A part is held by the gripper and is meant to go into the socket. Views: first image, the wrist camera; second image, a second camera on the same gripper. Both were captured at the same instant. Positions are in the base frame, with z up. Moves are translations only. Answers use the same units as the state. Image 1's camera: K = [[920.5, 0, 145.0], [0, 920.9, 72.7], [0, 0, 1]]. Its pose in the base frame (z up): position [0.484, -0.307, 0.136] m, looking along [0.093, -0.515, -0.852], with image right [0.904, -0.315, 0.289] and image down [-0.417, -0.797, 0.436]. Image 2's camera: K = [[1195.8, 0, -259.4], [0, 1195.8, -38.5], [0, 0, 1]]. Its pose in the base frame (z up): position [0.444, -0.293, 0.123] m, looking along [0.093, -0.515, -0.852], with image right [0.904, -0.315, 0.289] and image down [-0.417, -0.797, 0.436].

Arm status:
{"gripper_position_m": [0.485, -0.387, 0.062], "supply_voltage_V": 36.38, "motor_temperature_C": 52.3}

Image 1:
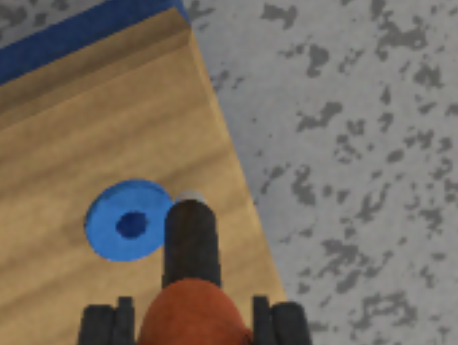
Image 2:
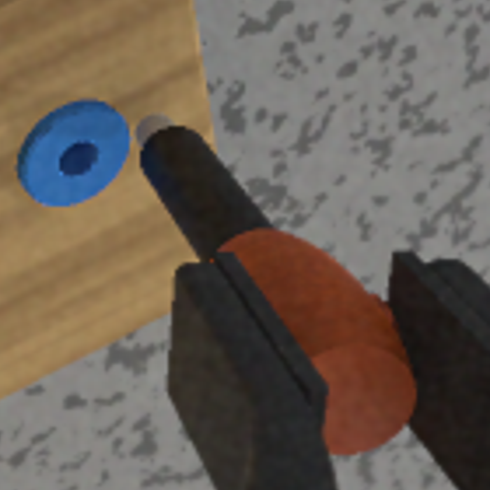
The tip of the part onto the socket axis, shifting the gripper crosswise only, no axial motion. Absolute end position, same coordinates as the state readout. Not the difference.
[0.475, -0.387, 0.062]
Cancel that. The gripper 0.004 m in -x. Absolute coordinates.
[0.481, -0.387, 0.062]
